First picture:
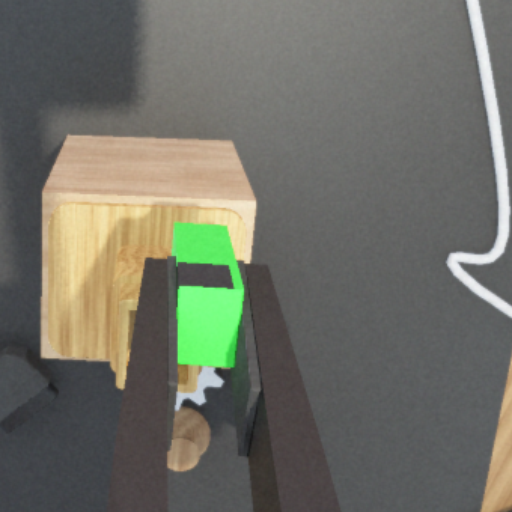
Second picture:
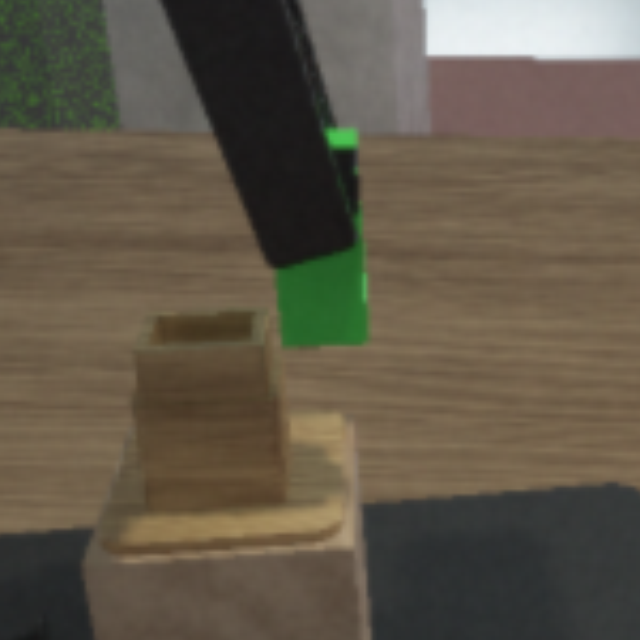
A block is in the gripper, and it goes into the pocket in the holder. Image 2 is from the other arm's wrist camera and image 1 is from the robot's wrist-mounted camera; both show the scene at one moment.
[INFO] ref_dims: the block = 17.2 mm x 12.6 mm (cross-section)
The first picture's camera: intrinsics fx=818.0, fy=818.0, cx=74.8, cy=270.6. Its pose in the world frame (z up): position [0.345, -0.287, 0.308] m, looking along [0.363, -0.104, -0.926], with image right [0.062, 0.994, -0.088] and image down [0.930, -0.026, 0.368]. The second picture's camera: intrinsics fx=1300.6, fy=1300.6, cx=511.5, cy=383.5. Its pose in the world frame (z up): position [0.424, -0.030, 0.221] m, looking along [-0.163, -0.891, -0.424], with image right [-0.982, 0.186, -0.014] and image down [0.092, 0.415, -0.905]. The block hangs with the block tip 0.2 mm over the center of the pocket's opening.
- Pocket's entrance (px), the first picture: (158, 348)
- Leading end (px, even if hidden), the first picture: (197, 256)
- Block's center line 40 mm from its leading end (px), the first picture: (207, 326)
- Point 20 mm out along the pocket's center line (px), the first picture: (159, 386)
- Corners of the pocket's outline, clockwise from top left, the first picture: (129, 309), (192, 313), (187, 385), (125, 381)
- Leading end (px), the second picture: (326, 334)
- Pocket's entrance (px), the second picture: (203, 327)
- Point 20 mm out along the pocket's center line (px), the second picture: (191, 235)
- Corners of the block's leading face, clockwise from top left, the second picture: (287, 325), (367, 321), (366, 344), (284, 348)
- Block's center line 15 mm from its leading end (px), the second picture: (320, 265)
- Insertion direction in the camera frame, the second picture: [0.01, 0.91, 0.42]
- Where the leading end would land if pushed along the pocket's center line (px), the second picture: (326, 335)
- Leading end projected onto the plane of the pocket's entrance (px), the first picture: (197, 256)

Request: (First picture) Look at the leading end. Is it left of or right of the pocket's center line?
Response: Right

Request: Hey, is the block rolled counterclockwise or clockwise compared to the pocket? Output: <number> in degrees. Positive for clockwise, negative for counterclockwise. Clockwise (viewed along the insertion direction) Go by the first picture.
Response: 1

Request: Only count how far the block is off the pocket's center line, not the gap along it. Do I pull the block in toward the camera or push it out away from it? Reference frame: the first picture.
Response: Push it out away from the camera, 24.5 mm.

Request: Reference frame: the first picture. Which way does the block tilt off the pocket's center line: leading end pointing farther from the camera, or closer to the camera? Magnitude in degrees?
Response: 0°

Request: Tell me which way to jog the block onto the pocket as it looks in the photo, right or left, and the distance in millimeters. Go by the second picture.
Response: Left, 24.8 millimeters

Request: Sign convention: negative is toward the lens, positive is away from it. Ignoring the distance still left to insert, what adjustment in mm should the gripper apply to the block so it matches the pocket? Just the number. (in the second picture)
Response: 10.6
